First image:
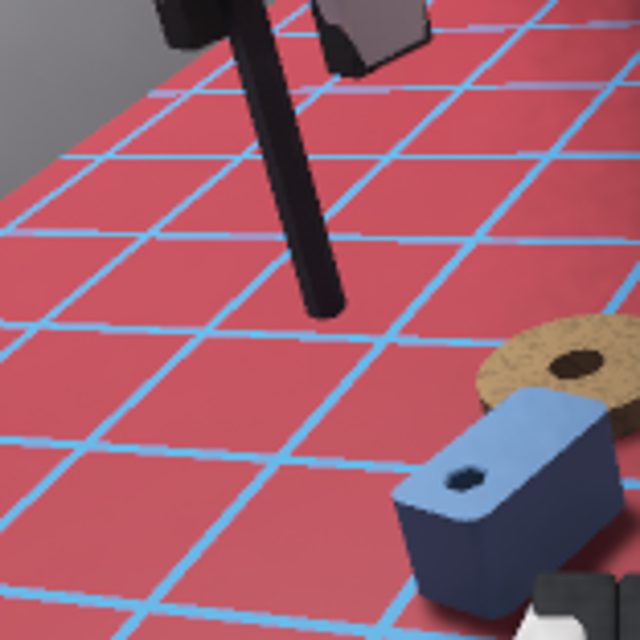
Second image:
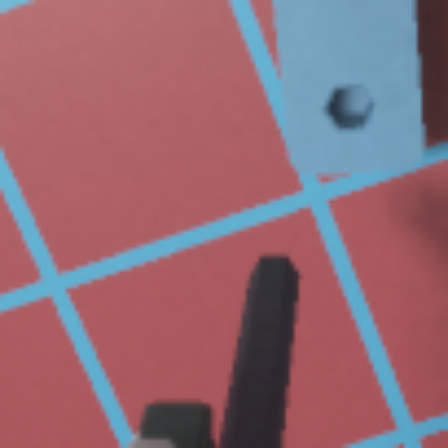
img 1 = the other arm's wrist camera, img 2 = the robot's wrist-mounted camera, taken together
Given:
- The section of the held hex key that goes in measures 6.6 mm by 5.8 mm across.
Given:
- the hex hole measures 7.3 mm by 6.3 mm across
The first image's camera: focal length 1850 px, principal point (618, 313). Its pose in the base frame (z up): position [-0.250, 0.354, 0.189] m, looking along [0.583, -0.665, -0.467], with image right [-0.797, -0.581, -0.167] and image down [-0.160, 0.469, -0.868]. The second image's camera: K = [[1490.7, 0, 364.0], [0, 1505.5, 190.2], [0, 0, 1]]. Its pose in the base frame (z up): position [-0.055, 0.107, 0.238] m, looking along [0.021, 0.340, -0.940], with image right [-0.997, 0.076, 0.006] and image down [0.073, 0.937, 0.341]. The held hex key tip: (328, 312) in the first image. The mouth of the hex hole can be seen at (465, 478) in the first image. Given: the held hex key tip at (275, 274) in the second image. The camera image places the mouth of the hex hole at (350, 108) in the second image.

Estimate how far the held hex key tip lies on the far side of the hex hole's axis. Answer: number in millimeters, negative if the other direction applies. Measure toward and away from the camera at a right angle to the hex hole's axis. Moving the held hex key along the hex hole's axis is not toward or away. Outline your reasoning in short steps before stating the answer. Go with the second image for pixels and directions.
The second image: tip at (275, 274), hex hole at (350, 108)
The first image: tip at (328, 312), hex hole at (465, 478)
Let g be the gap along the axis, d the offset away from the second image's camera, and s the offset to the right in the second image
s ≈ -8.8 mm
In the second image it looks 21.6 mm out along the axis: 0.29 g + 0.95 d + 0.06 s = 21.6
In the first image it looks 31.5 mm out along the axis: 0.85 g - 0.29 d - 0.44 s = 31.5
Solving: g = 36.6 mm, d = 12.1 mm
Final answer: 12.1

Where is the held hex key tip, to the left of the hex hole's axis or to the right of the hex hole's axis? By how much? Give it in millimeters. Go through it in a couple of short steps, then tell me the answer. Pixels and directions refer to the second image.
Tip at (275, 274), hex hole at (350, 108)
Gap along the axis ≈ 36.6 mm
Pushed straight in, it lands at (287, 180)
Its miss has a component of 57.8 px to the left
Scale that way ≈ 6.53 px/mm
Offset = 57.8 / 6.53 = 8.9 mm
Final answer: 8.9 mm left
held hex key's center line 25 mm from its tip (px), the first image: (289, 173)
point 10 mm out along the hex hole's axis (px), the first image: (453, 429)
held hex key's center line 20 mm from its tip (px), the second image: (265, 340)
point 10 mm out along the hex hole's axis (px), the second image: (350, 128)
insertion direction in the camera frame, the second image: [-0.01, -0.34, 0.94]
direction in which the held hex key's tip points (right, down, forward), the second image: [0.00, -0.34, 0.94]
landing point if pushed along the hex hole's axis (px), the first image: (379, 497)
